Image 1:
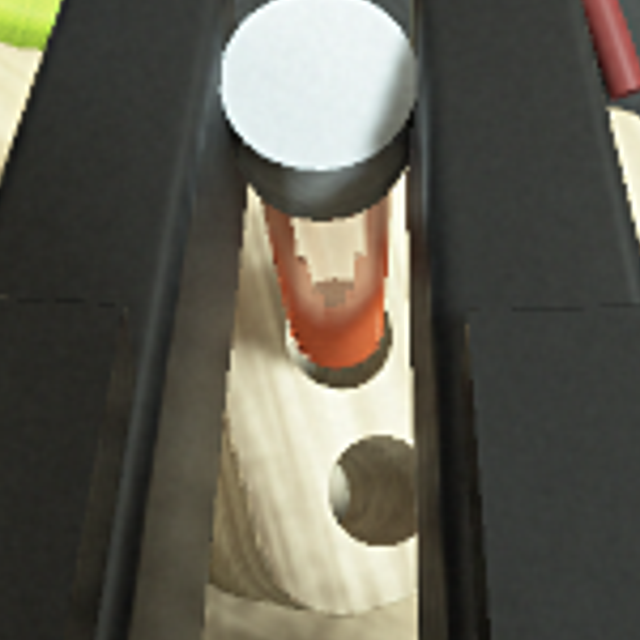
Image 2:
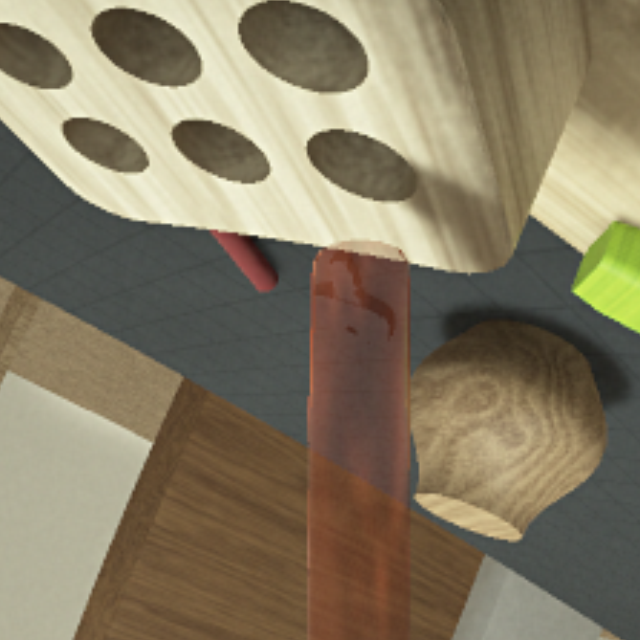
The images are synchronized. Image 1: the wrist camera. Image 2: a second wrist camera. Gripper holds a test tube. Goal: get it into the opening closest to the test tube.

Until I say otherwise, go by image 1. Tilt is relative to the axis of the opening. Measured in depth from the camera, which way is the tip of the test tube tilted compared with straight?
Away from the camera

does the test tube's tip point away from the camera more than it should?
yes

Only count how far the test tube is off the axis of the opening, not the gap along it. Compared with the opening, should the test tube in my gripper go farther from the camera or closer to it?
It should go farther from the camera.

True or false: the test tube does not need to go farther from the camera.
False

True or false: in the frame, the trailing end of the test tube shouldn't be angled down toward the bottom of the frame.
False

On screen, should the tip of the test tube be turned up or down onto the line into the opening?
up

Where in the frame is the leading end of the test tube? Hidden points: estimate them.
[336, 324]

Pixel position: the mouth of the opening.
[339, 333]

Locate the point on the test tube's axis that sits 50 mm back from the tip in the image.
[323, 143]

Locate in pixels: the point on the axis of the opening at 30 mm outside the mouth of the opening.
[456, 287]

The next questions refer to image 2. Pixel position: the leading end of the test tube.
[361, 257]

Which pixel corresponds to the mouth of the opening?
[361, 167]

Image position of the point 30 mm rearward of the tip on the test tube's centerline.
[358, 557]

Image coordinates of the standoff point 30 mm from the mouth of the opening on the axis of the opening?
[243, 414]

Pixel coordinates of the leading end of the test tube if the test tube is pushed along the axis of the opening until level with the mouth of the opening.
[400, 175]

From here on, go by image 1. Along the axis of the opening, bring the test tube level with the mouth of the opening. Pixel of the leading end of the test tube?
[301, 338]
